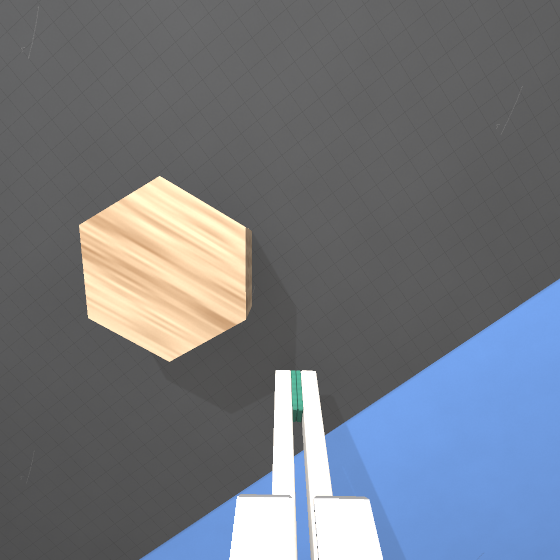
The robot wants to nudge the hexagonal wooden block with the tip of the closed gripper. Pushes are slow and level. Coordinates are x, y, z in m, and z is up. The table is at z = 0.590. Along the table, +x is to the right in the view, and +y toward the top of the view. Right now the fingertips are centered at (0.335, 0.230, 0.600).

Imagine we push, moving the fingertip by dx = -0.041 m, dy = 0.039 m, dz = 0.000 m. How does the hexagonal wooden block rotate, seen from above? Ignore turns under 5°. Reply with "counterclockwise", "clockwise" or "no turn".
no turn

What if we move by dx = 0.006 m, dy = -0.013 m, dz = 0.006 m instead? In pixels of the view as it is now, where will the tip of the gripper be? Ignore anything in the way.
(308, 409)

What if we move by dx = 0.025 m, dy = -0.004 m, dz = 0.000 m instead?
(344, 383)
